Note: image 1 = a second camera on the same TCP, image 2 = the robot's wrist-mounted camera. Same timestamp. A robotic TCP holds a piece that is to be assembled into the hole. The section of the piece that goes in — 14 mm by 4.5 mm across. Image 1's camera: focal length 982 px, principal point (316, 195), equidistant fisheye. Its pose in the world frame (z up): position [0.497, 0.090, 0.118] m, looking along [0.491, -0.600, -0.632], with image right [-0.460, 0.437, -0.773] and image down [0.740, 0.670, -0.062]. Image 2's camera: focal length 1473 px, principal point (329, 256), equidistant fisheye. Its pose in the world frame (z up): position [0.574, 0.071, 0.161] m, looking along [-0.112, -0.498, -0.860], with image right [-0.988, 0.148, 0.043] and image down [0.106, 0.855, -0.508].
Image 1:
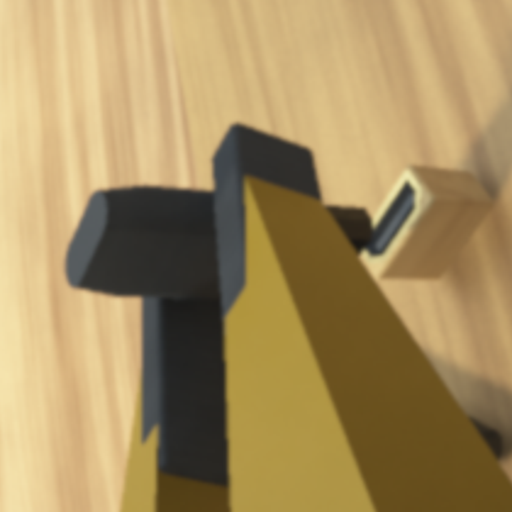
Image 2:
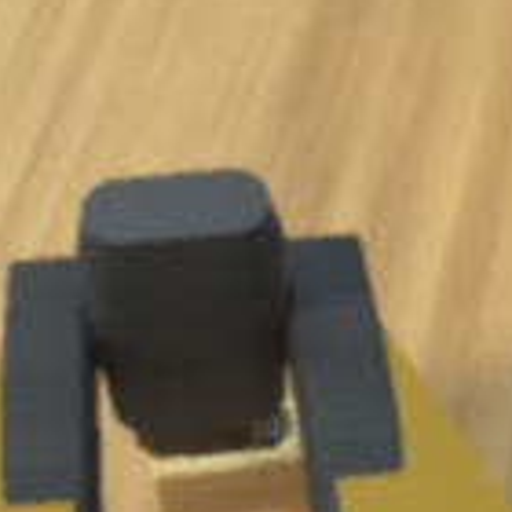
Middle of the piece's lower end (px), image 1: (350, 252)
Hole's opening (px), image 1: (391, 222)
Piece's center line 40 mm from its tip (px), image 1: (100, 240)
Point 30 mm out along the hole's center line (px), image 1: (229, 212)
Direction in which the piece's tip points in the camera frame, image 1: [0.79, 0.07, 0.60]
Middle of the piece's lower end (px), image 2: (204, 436)
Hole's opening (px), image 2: (228, 434)
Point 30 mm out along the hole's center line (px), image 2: (223, 302)
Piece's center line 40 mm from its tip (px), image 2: (176, 220)
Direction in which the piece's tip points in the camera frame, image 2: [-0.02, 0.53, 0.85]
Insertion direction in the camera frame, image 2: [-0.04, 0.51, 0.86]
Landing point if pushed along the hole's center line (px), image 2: (206, 469)
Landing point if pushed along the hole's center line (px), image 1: (394, 253)
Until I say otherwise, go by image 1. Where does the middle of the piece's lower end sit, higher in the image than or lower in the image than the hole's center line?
Lower
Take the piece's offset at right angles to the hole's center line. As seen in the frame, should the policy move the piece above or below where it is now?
Above
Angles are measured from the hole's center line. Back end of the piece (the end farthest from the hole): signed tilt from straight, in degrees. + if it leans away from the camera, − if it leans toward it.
2°
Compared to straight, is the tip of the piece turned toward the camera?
Yes
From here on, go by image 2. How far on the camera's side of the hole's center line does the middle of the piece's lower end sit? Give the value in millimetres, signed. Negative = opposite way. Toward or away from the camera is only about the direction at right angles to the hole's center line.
4.0
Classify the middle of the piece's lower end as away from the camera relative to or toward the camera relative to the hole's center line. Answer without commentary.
Toward
